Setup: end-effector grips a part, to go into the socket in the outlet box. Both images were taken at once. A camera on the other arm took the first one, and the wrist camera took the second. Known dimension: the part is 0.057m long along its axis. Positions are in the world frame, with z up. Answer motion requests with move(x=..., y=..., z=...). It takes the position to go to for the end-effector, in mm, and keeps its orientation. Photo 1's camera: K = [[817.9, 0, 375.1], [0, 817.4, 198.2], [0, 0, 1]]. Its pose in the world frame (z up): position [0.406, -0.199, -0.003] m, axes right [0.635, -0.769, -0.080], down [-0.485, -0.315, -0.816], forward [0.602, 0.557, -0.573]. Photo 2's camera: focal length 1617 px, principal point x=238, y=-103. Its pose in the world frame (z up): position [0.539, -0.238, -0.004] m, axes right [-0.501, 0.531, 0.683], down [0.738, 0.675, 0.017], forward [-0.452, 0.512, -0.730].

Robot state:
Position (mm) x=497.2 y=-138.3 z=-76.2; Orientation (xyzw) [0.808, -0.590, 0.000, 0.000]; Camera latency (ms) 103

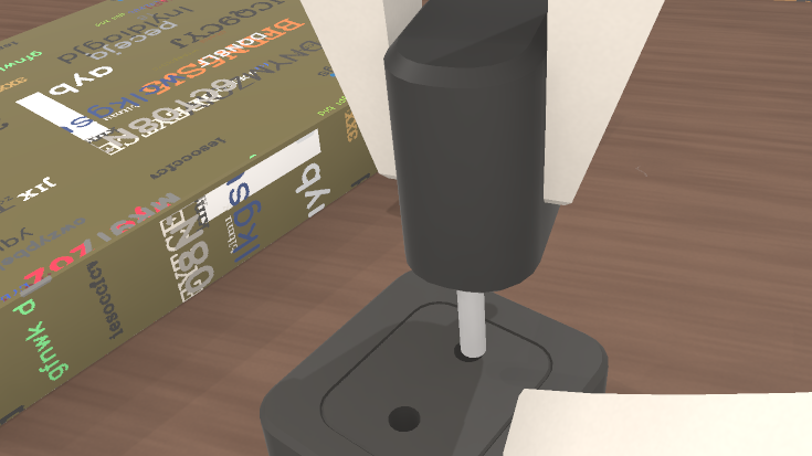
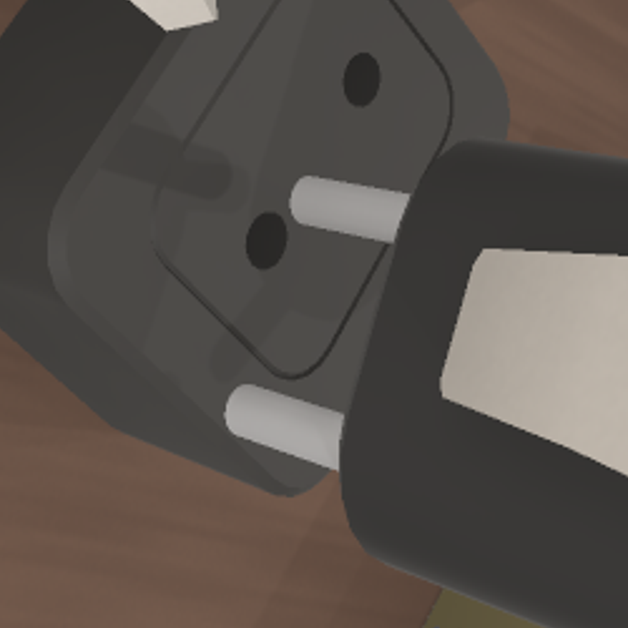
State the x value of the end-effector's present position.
497.2 mm

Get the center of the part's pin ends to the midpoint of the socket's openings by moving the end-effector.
move(x=481.9, y=-137.9, z=-81.2)
